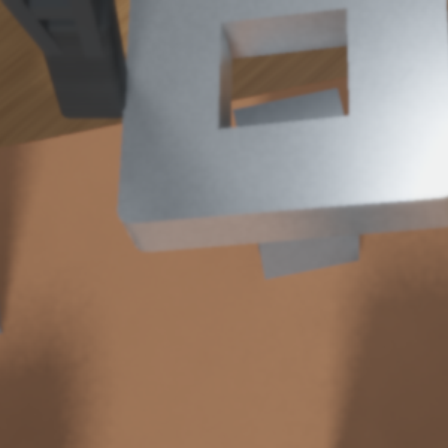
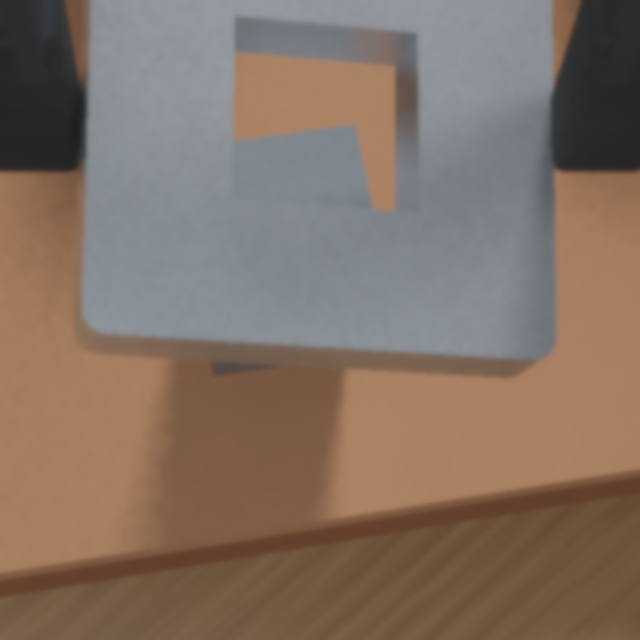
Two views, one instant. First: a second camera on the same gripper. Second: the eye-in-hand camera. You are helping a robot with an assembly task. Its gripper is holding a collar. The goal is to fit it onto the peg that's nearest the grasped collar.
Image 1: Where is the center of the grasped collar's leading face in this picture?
(292, 102)

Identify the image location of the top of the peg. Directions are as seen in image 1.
(295, 144)

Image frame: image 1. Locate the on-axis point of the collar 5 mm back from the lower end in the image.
(287, 82)

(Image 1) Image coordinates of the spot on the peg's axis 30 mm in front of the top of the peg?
(286, 35)

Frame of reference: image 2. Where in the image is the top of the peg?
(294, 206)

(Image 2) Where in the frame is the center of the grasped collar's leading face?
(307, 144)

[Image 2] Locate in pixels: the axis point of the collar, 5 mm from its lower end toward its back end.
(318, 126)

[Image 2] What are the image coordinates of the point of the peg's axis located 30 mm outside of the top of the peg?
(328, 79)

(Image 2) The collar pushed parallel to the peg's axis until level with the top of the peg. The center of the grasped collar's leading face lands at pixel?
(292, 199)

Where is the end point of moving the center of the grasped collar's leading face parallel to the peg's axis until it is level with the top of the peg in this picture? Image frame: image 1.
(296, 149)

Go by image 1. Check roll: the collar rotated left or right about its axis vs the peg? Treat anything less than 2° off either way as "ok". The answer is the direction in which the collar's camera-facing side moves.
left

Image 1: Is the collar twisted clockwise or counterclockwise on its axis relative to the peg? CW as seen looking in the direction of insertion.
clockwise

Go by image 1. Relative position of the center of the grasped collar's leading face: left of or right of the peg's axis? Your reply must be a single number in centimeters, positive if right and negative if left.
0.0

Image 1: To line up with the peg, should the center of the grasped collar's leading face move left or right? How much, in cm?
0.0 cm

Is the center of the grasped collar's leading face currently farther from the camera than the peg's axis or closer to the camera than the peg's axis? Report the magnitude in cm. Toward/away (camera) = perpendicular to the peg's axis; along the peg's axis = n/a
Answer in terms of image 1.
closer, 0.1 cm

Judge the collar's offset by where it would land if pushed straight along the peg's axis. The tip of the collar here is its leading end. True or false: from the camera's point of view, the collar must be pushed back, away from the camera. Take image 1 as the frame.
True

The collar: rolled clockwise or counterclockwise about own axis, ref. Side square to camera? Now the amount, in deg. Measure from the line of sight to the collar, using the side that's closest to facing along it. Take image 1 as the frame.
clockwise, 12.1°

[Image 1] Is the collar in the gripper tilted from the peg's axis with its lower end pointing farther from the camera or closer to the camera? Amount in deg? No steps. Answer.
closer, 4.7°

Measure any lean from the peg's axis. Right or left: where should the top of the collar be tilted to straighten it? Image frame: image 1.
right

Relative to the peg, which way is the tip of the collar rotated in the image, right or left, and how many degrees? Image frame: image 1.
Right, 6.0 degrees

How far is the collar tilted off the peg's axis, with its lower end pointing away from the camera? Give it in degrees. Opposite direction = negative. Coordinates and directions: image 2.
2.6

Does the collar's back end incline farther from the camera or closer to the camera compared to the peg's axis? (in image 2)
closer
